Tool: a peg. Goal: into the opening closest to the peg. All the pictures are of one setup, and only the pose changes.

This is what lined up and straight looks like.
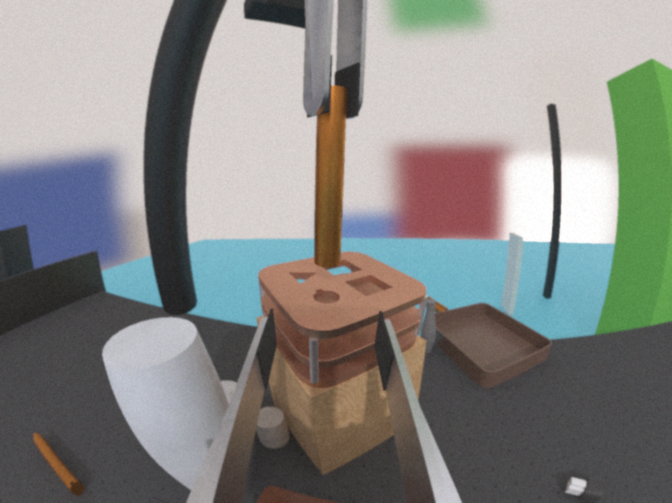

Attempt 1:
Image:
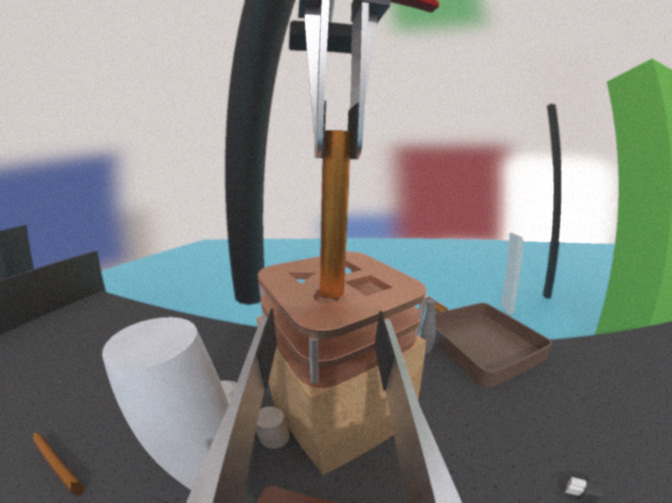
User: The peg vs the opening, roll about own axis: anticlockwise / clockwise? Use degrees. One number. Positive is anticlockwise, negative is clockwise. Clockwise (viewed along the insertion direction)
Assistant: -43
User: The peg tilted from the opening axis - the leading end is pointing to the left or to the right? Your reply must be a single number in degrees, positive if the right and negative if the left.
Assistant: 0
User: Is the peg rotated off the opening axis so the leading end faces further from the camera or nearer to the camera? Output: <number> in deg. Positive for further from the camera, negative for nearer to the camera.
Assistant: 0
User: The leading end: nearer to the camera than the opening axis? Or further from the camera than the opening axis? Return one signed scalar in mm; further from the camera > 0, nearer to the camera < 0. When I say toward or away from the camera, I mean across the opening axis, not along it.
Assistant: 5.8
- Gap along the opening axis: 0.2 mm
